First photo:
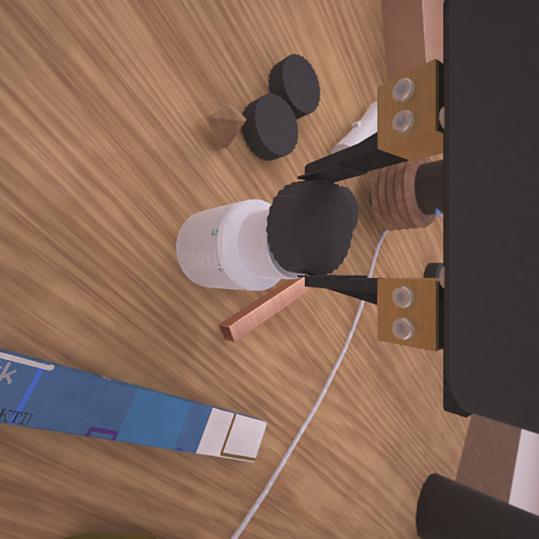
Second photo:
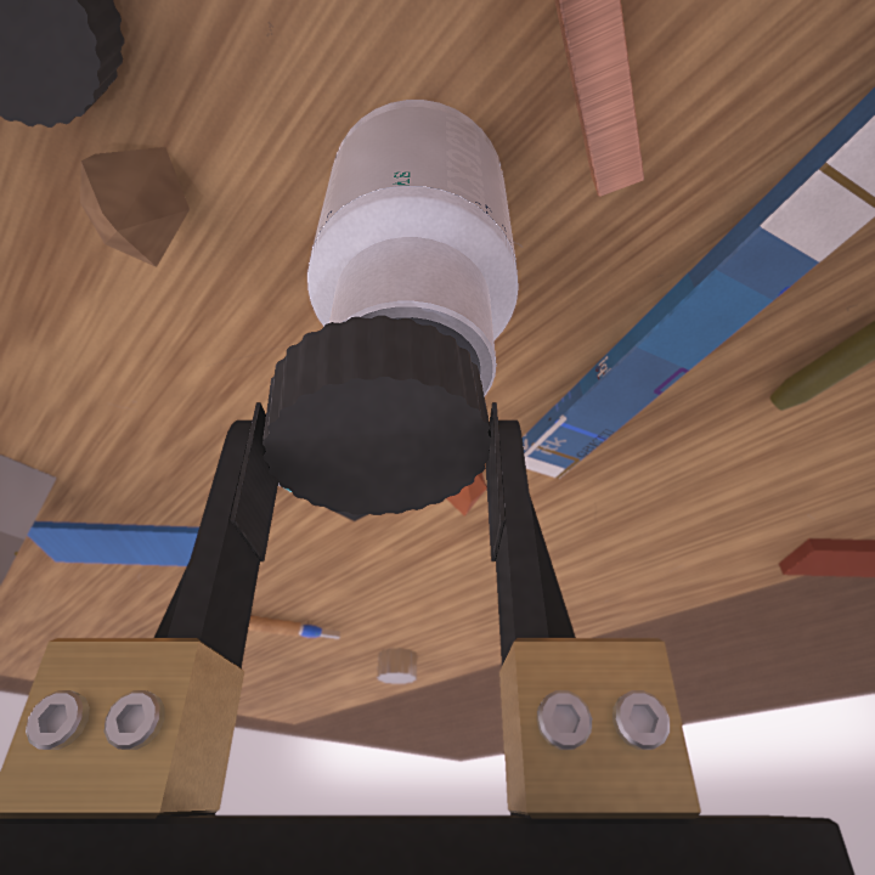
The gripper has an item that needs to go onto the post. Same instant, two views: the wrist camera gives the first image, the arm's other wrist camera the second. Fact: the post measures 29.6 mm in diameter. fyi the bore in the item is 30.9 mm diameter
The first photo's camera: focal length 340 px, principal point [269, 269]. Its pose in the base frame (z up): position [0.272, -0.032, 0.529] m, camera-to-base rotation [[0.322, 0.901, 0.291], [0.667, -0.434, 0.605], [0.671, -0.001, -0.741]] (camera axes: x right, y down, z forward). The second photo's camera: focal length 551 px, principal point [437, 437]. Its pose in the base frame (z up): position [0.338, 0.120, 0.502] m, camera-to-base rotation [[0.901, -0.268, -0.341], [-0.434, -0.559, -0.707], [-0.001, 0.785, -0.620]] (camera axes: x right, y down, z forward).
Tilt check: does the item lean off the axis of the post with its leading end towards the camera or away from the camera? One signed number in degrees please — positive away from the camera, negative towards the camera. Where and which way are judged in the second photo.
+1
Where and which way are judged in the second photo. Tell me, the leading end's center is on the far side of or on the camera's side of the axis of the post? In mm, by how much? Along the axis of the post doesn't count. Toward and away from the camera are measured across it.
Far side, 2 mm
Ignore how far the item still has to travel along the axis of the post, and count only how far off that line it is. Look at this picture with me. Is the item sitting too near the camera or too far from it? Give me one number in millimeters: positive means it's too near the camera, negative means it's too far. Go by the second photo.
-2 mm
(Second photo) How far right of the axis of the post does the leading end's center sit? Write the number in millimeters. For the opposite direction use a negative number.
-5
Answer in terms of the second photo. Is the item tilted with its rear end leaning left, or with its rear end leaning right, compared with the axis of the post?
Right
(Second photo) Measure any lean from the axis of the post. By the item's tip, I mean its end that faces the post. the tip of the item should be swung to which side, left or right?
right
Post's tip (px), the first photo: [293, 242]
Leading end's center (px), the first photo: [299, 228]
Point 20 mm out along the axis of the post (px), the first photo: [334, 238]
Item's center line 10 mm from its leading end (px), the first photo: [319, 228]
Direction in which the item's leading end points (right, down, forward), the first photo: [-0.67, -0.09, 0.74]
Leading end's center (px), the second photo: [378, 398]
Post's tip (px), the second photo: [409, 373]
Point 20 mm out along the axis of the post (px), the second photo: [405, 469]
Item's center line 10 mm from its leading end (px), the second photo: [380, 445]
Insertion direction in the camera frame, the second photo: [0.00, -0.78, 0.62]
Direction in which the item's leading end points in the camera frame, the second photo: [-0.09, -0.78, 0.62]
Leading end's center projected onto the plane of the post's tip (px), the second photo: [380, 378]
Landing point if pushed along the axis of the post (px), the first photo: [291, 229]
